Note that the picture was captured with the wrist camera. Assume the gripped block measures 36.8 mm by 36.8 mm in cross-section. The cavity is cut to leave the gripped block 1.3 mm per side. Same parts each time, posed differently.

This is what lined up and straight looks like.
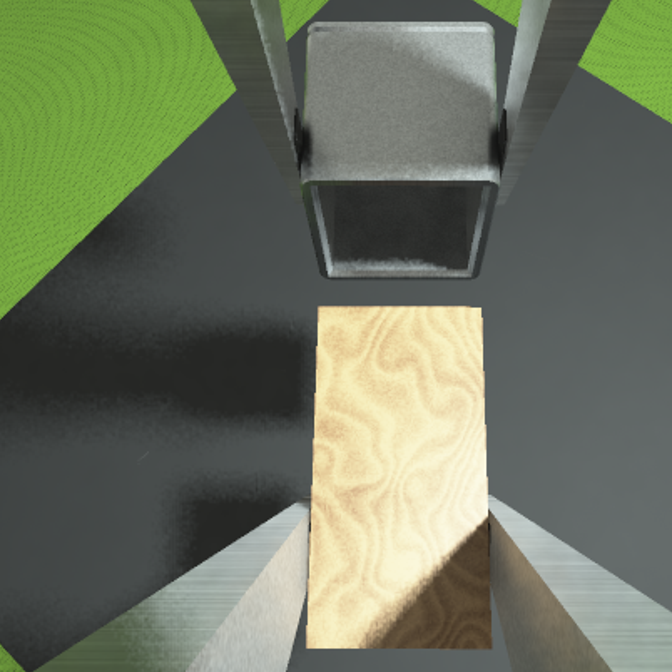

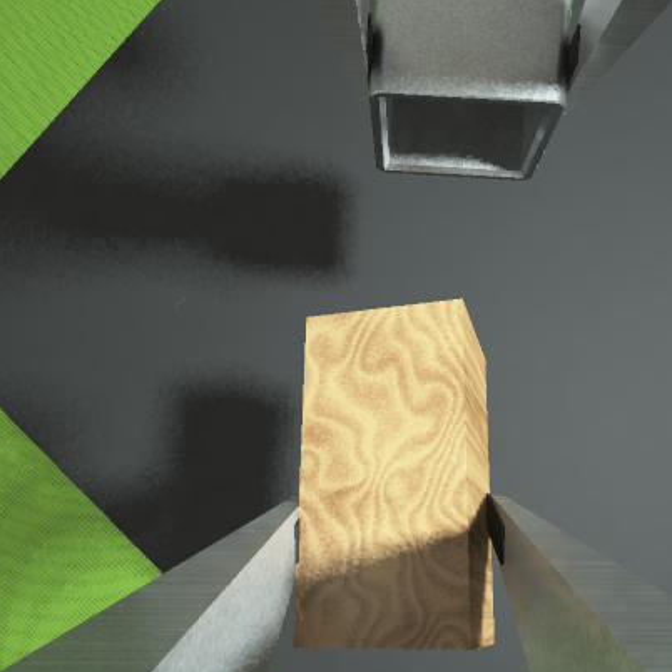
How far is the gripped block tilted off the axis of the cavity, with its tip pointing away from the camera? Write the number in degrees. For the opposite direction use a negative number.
15
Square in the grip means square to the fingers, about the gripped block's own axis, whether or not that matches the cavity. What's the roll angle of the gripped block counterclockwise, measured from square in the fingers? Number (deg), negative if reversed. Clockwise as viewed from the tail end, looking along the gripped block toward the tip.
15
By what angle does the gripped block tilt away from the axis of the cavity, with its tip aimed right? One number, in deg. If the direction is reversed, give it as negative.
-4
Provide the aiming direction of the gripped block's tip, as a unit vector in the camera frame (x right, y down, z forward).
[0.00, -0.97, 0.25]
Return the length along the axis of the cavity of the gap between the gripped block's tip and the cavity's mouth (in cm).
5.60

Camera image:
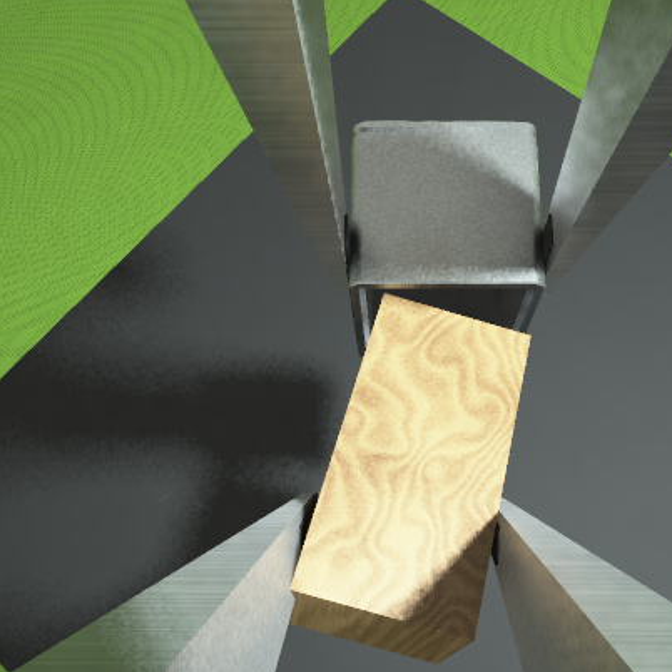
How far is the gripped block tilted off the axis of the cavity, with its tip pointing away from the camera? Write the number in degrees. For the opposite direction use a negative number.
13
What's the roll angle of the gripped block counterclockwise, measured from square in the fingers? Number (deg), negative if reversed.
-9
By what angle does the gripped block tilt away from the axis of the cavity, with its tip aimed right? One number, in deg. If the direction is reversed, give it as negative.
13
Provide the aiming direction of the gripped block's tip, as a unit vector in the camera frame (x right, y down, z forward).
[0.23, -0.87, 0.44]
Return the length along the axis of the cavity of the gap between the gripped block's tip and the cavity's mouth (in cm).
0.81

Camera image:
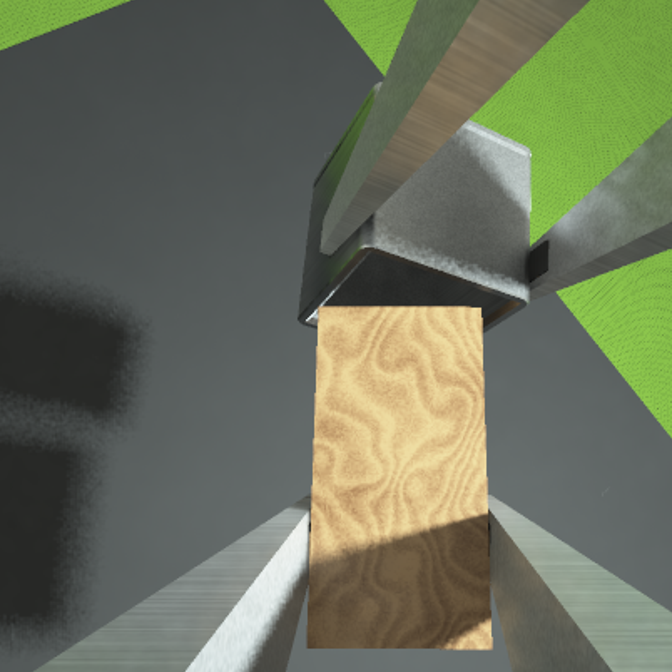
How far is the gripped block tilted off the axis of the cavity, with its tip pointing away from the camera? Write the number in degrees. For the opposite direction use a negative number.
-1
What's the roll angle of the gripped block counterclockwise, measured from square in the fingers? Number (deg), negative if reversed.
0
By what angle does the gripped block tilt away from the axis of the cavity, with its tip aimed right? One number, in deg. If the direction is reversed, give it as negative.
-4
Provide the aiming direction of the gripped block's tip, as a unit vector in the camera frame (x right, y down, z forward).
[0.00, -0.97, 0.25]
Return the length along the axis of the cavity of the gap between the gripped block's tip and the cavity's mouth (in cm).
1.03

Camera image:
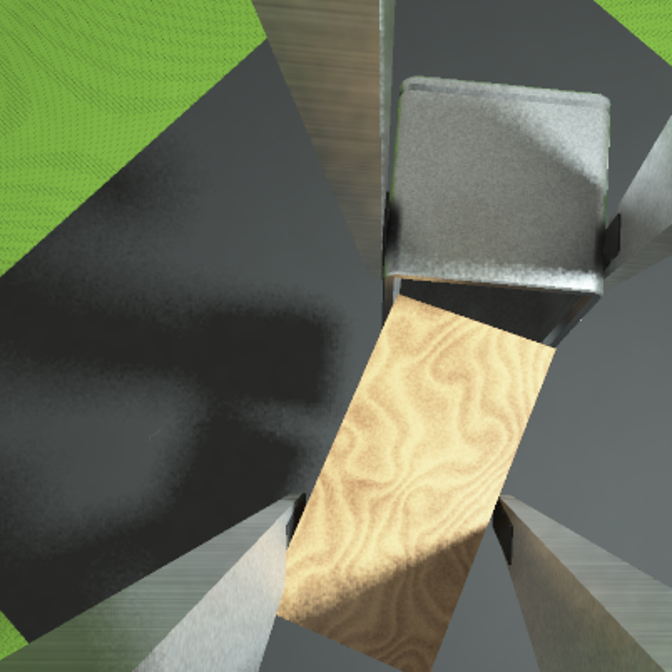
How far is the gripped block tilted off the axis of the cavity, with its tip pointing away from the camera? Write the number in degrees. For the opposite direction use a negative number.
2
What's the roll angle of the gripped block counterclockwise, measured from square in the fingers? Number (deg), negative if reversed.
6
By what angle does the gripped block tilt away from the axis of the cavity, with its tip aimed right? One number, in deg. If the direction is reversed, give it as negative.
17
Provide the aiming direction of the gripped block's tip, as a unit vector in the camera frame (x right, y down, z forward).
[0.38, -0.91, 0.14]
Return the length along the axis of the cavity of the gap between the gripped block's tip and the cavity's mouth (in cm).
0.64

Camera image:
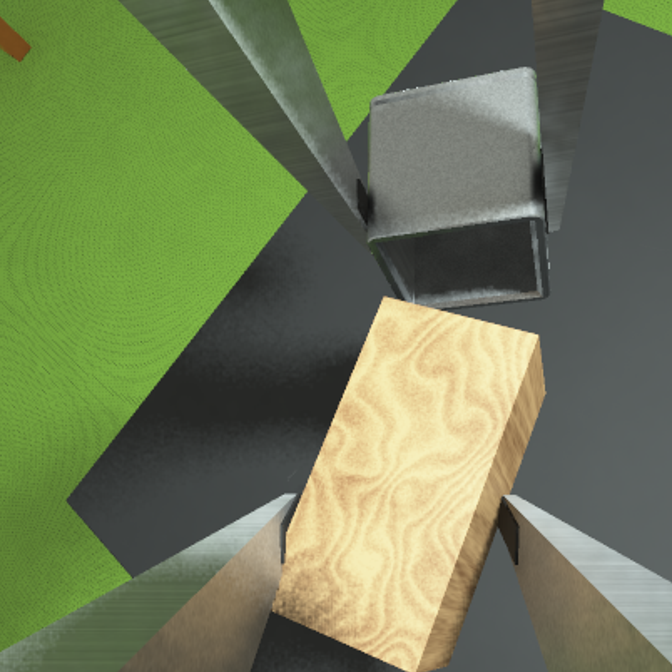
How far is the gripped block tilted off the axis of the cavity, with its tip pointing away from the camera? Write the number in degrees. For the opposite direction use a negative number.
-2
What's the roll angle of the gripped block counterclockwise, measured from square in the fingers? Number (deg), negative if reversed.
15
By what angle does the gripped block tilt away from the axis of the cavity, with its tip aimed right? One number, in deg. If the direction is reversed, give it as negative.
21
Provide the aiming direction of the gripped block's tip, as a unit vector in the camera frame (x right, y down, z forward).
[0.36, -0.92, 0.16]
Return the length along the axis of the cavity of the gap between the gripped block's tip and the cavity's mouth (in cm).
3.29

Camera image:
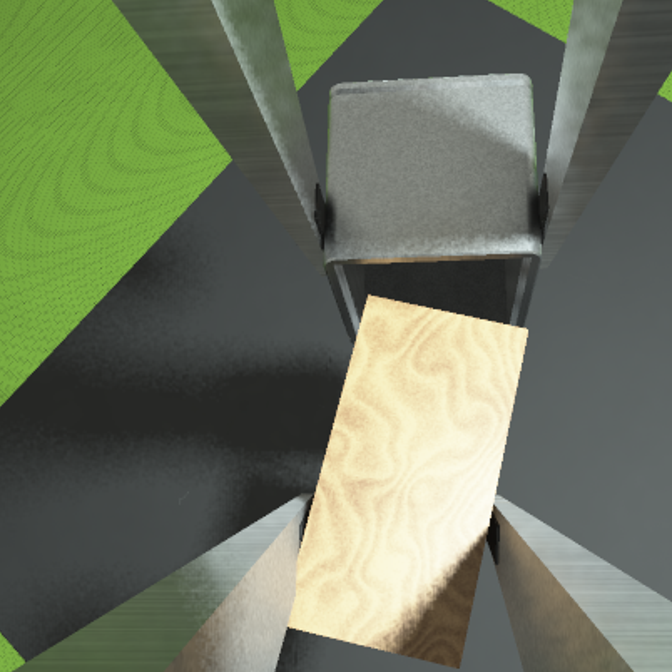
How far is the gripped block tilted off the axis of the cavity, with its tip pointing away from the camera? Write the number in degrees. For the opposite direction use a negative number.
0
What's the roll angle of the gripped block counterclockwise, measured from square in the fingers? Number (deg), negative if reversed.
0
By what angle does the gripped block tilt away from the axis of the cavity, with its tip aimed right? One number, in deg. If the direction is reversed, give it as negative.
13
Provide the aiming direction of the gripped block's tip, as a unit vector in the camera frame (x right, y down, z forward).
[0.23, -0.95, 0.23]
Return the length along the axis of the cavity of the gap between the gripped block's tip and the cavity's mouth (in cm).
0.69

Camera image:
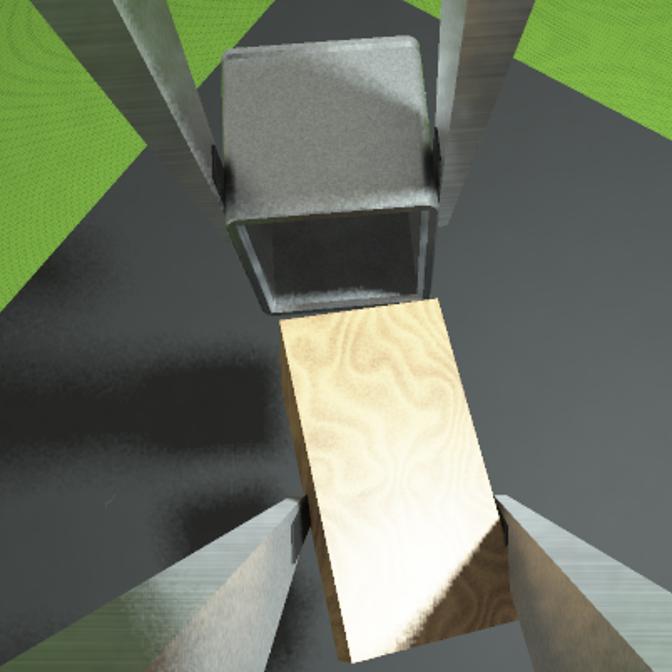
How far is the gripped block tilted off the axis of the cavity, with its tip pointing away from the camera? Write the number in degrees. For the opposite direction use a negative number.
0
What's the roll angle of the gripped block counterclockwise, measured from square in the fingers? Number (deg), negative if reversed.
-9
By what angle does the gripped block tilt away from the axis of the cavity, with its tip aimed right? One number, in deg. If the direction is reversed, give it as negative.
-8
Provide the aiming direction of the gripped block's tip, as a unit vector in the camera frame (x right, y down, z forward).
[-0.23, -0.94, 0.25]
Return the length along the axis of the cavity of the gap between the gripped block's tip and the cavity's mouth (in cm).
1.76
